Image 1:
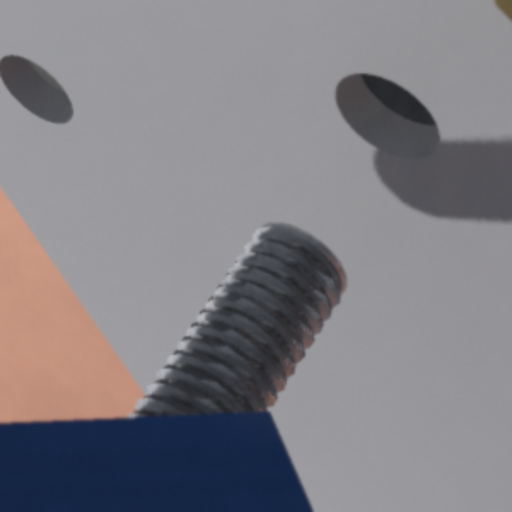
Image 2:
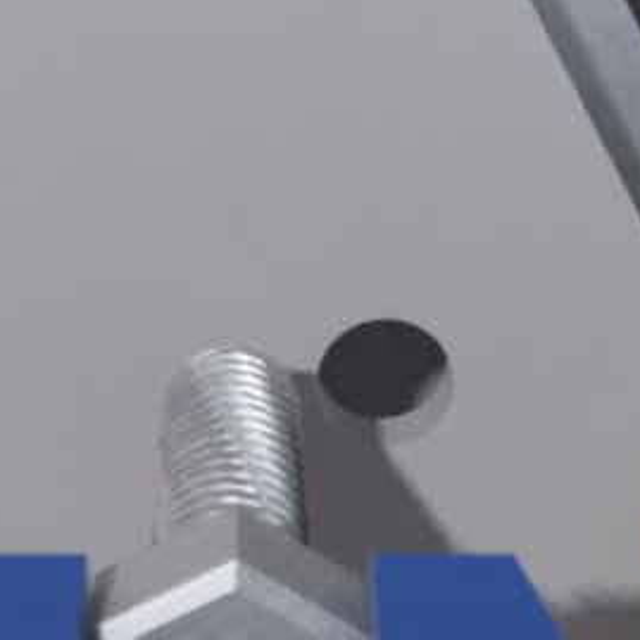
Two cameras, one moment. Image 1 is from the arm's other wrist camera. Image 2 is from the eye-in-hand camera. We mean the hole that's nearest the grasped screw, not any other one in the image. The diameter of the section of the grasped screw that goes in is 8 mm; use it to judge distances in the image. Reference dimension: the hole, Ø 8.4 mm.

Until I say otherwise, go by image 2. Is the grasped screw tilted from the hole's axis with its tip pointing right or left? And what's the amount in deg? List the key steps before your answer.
Tip at (230, 406)
20 mm back along its center line: (229, 606)
If it were straight, that would be at (229, 606)
The difference has a component of 0.0 px right
At about 21.15 px/mm, that's 0.0 / 21.15 = 0.0 mm
Its tail end leans asin(0.0 / 20) = 0° that way
Answer: 0°

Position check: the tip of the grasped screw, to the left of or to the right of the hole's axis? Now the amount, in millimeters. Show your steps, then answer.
Tip at (230, 406), hole at (384, 382)
Gap along the axis ≈ 8.0 mm
Pushed straight in, it lands at (231, 345)
Its miss has a component of 150.2 px left
Scale that way ≈ 16.43 px/mm
Offset = 150.2 / 16.43 = 9.1 mm
Answer: left, 9.1 mm

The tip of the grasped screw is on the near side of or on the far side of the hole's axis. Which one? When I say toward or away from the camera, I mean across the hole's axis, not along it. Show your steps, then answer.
Image 2: tip at (230, 406), hole at (384, 382)
Image 1: tip at (303, 257), hole at (386, 116)
Let g be the gap along the axis, d the offset away from image 2's camera, and s the offset to the right in image 2
s ≈ -9.1 mm
In image 2 it looks 0.1 mm out along the axis: 0.45 g + 0.89 d + 0.07 s = 0.1
In image 1 it looks 12.0 mm out along the axis: 0.83 g - 0.22 d - 0.51 s = 12.0
Solving: g = 8.0 mm, d = -3.2 mm
Answer: near side
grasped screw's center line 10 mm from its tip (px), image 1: (232, 364)
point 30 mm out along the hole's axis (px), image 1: (156, 463)
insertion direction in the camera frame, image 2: [-0.02, -0.17, 0.98]
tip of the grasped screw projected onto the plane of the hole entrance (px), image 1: (354, 180)
